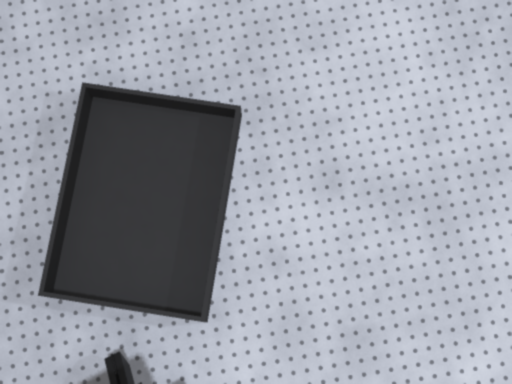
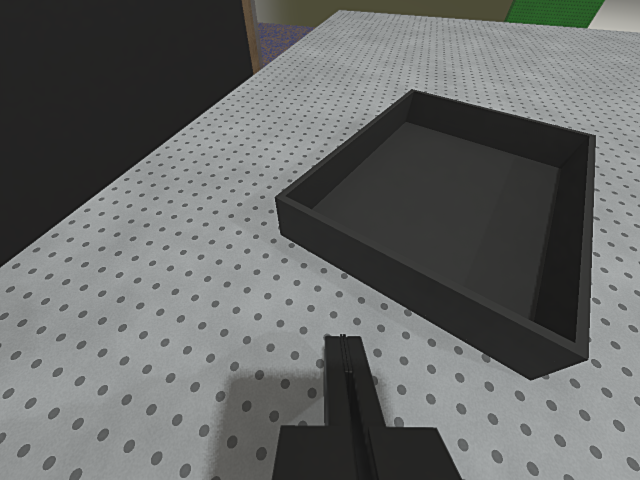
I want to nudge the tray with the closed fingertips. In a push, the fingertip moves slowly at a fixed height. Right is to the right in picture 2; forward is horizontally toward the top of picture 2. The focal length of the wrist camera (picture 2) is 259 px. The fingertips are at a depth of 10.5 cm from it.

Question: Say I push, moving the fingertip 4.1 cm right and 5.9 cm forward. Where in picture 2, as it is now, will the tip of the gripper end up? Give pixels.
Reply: (409, 246)

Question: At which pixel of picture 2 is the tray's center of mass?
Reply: (445, 189)

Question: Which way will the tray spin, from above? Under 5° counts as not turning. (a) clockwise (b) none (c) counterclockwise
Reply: b

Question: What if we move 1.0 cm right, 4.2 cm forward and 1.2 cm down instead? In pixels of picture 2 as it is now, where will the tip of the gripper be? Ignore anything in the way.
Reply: (353, 282)

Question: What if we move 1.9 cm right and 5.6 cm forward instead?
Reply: (371, 250)
